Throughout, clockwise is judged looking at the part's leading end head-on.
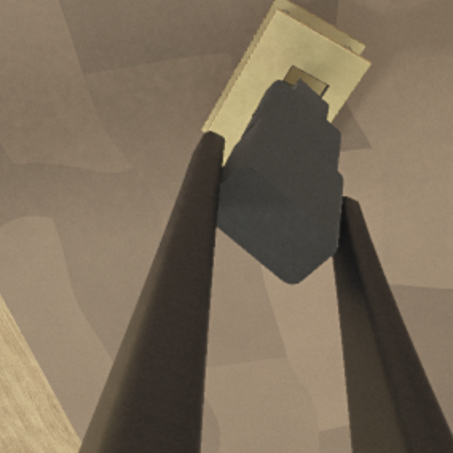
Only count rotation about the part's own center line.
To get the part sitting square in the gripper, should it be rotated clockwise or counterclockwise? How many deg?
12 deg clockwise
